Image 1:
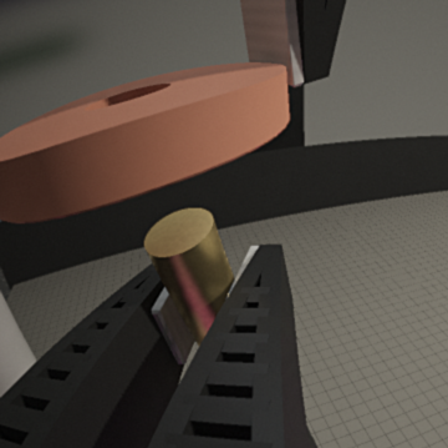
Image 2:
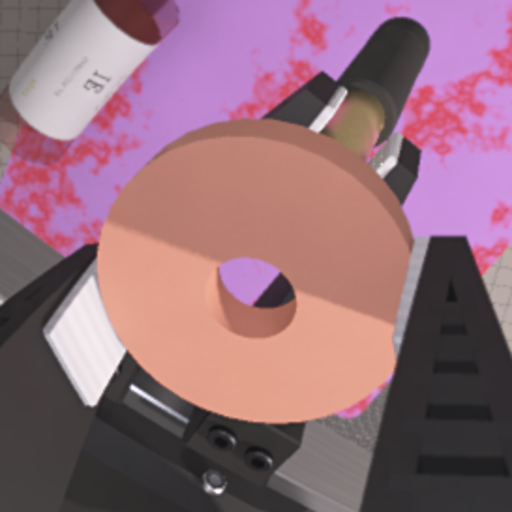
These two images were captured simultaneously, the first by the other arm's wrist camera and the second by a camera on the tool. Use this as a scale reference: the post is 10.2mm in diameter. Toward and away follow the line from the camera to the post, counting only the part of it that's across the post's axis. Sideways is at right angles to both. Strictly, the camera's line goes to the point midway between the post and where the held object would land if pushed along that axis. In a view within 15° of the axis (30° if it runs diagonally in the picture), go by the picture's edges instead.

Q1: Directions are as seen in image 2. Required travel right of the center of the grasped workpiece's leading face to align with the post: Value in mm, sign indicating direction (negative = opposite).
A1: +1
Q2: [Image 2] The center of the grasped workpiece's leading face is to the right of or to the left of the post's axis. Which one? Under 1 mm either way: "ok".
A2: left
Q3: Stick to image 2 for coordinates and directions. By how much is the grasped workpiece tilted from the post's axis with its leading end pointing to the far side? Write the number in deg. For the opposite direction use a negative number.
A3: +9
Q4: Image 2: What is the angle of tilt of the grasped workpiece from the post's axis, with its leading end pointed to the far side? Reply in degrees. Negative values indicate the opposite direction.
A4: +9
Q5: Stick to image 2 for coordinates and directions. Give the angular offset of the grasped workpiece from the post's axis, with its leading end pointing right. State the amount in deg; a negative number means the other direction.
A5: -3
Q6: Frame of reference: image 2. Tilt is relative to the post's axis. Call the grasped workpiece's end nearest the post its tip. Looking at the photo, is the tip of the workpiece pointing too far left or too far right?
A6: It's pointing too far left.
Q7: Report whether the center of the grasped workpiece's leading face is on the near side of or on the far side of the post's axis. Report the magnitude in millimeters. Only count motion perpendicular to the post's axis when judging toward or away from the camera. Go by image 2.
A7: near side, 1 mm
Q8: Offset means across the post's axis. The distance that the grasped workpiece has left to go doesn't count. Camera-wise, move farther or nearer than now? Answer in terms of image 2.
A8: Farther
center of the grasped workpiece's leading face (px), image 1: [136, 144]
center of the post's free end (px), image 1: [178, 230]
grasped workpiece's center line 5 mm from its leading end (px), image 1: [128, 105]
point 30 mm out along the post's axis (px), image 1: [106, 9]
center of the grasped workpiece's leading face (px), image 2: [261, 271]
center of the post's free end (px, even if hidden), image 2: [300, 221]
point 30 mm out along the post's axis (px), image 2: [223, 382]
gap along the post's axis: 13 mm
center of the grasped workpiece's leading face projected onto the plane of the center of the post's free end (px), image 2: [292, 212]
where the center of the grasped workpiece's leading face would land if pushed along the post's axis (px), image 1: [169, 229]
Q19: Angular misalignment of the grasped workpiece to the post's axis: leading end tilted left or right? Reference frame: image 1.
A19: left
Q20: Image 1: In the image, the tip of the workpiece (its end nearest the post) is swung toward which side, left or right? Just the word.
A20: left
